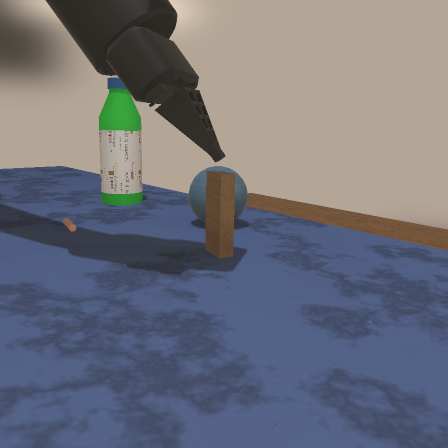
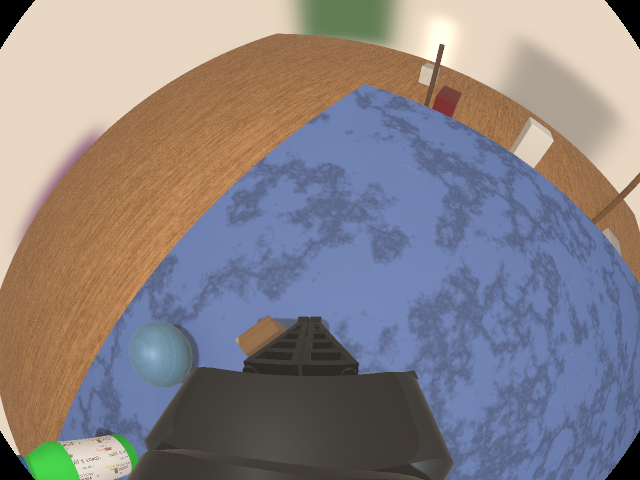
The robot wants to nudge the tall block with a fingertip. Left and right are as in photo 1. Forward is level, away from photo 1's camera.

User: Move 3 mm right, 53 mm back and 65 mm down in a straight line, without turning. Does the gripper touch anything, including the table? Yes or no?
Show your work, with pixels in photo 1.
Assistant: Path of the gripper's tip: [220, 159] to [222, 262]
Height above the table: 84 mm to 19 mm
Nothing is in the way.
Answer: No
